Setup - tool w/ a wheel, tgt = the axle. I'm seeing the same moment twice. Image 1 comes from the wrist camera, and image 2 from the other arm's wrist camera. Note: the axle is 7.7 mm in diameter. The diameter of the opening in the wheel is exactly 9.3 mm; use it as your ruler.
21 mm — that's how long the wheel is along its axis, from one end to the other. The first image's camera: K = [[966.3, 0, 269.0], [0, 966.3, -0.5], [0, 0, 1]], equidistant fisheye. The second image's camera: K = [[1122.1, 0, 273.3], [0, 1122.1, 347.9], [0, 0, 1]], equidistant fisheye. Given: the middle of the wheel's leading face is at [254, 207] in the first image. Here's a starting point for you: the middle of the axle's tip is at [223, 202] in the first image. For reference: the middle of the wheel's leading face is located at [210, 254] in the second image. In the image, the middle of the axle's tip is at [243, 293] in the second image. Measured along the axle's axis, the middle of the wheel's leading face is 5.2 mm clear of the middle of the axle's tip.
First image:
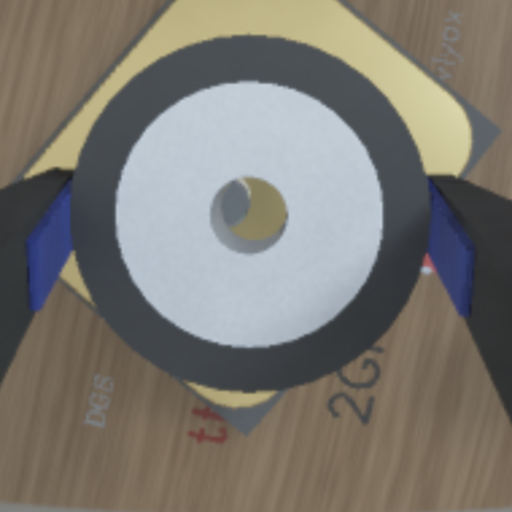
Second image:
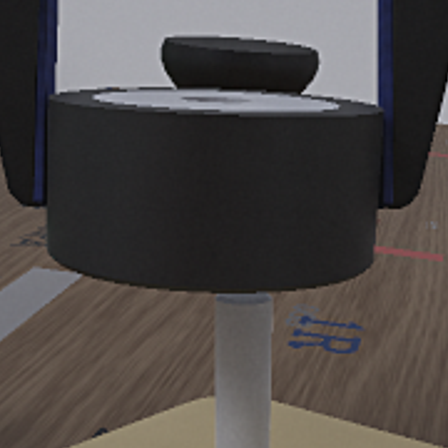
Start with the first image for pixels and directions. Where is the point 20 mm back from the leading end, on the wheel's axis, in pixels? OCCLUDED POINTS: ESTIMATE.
[248, 215]
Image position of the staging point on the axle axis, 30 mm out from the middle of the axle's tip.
[216, 213]
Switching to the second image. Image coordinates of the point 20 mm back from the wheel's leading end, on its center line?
[216, 104]
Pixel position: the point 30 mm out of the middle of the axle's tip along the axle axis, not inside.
[245, 67]
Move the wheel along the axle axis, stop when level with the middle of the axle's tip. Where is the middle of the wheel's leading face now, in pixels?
[210, 292]
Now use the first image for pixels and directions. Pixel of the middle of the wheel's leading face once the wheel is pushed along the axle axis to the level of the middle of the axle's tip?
[254, 205]
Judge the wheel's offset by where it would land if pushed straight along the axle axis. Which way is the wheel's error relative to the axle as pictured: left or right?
Right
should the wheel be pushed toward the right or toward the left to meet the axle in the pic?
toward the left
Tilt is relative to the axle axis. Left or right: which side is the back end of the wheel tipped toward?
Left
